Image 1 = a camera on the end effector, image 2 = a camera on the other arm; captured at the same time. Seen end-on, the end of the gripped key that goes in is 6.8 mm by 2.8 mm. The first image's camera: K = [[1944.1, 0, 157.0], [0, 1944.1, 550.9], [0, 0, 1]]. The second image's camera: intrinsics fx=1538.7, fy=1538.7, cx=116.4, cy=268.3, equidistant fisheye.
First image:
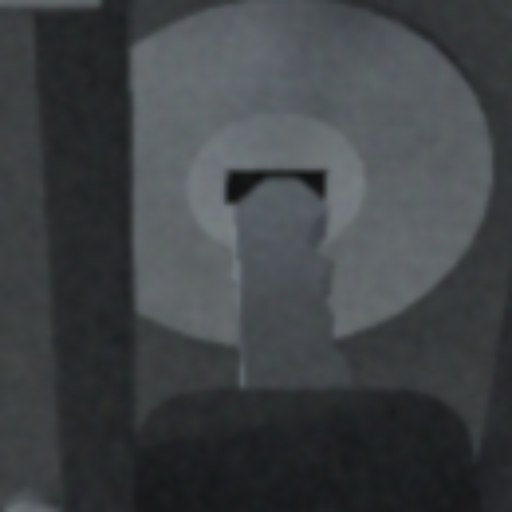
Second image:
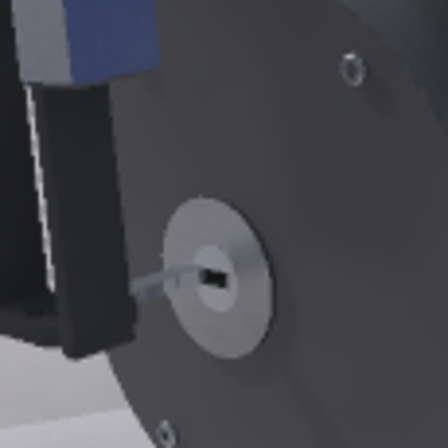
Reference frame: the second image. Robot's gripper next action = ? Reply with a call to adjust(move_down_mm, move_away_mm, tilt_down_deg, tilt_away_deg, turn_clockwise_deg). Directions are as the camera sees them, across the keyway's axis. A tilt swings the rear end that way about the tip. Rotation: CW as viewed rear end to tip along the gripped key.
adjust(1.8, 0.7, -2, 0, 0)

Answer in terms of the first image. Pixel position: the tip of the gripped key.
(280, 194)

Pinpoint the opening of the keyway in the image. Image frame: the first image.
(275, 187)

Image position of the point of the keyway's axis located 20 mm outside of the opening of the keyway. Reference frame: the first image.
(288, 377)

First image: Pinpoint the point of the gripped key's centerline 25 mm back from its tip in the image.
(301, 454)

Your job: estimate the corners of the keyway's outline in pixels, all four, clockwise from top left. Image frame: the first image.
(225, 168), (328, 168), (325, 205), (224, 205)

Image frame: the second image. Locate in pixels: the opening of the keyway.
(214, 278)

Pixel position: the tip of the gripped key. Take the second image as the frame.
(200, 272)

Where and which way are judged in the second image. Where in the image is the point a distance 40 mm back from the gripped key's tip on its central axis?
(26, 328)

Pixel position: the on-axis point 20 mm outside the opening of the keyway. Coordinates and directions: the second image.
(131, 302)

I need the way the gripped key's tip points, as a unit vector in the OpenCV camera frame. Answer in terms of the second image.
[0.78, -0.24, 0.58]

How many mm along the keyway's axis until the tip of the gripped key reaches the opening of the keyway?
3.4 mm

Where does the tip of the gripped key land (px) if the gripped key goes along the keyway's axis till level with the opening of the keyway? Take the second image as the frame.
(214, 268)

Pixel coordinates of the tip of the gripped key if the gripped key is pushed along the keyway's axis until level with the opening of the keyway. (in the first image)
(278, 164)

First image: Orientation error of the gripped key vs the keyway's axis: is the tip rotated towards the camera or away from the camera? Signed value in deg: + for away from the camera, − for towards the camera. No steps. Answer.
-1
